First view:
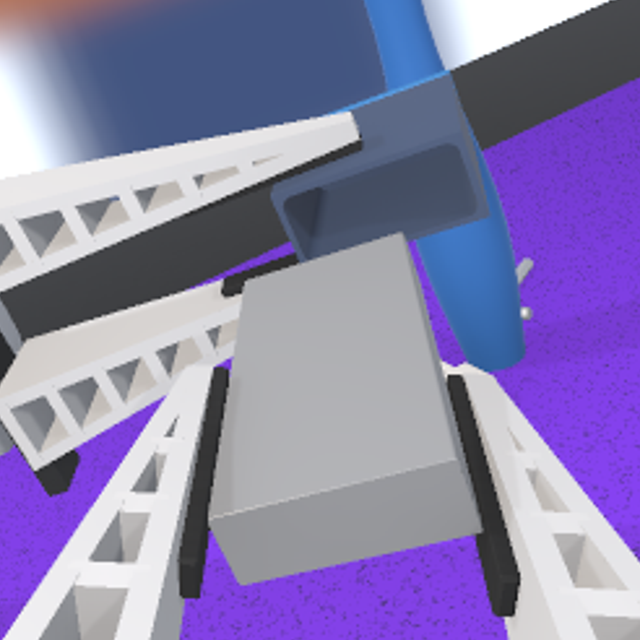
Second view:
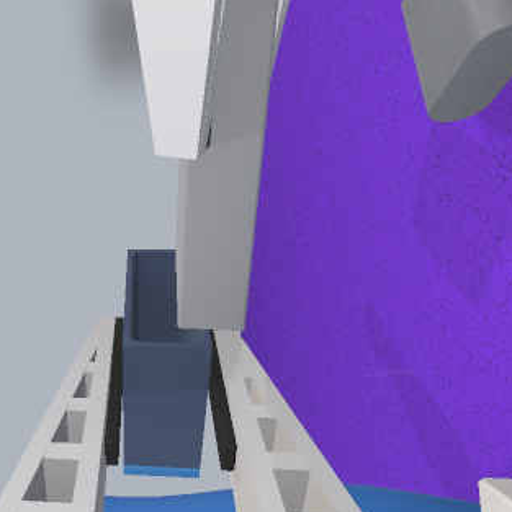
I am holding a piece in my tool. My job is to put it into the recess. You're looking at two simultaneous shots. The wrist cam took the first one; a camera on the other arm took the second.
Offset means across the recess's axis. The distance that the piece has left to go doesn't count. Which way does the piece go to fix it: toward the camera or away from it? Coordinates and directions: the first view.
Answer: Toward the camera, 11.7 mm.

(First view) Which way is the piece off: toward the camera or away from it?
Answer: Away from the camera, 11.7 mm.

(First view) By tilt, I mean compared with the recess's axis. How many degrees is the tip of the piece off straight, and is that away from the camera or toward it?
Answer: 3°, away from the camera

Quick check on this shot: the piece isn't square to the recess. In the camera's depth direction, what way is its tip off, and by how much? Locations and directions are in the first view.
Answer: Away from the camera, 3°

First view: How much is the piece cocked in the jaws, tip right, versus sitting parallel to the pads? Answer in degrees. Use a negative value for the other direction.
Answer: 0

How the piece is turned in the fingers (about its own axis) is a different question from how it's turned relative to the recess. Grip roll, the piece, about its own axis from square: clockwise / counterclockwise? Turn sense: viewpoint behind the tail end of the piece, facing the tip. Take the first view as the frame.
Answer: counterclockwise

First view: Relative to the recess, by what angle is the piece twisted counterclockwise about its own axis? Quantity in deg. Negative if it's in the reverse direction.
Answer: -2

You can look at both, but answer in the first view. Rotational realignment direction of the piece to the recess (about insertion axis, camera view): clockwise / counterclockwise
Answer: counterclockwise

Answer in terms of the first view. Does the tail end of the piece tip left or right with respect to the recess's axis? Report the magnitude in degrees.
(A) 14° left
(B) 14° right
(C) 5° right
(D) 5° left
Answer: C
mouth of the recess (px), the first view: (378, 206)
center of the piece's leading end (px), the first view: (331, 283)
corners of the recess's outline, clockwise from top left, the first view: (278, 200), (456, 139), (481, 212), (308, 265)
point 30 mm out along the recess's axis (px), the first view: (374, 285)
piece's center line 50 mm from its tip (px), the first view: (339, 457)
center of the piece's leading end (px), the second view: (205, 285)
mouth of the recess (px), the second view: (164, 291)
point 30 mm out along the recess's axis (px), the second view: (168, 170)
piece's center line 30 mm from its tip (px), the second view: (214, 137)
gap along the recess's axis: 10.1 mm
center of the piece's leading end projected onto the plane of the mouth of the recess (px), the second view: (202, 325)
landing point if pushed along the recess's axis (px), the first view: (335, 257)

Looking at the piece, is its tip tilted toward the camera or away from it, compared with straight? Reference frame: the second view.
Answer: toward
